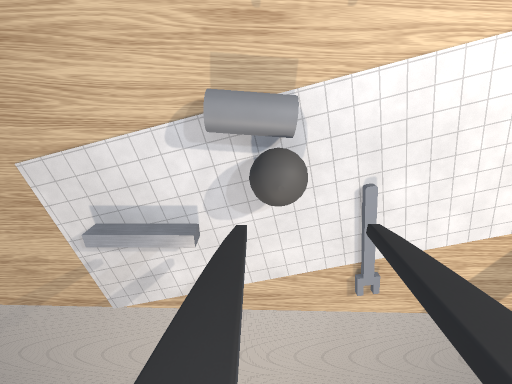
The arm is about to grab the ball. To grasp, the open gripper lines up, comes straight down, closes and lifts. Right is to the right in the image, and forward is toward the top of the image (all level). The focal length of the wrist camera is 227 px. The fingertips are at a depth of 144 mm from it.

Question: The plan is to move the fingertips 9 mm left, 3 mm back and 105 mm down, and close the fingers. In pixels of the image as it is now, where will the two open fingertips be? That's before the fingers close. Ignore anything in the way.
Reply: (242, 178) and (314, 177)

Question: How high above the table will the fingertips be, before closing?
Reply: 37 mm

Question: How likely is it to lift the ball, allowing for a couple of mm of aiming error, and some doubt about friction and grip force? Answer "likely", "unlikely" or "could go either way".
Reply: likely

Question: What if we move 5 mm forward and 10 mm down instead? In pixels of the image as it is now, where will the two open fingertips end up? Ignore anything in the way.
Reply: (247, 214) and (361, 214)

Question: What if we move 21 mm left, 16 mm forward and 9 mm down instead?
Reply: (215, 200) and (332, 199)

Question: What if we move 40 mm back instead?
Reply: (248, 278) and (355, 277)
